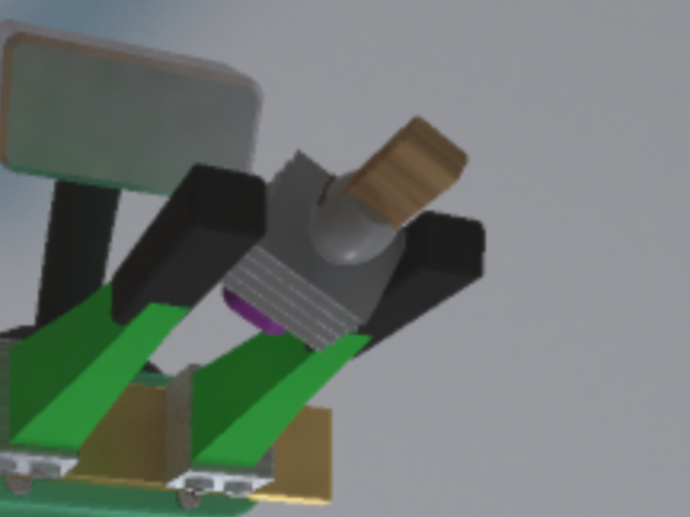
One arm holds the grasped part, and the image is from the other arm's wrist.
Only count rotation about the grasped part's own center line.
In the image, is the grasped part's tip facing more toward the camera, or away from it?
toward
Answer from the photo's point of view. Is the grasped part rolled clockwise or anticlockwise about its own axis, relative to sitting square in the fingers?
clockwise
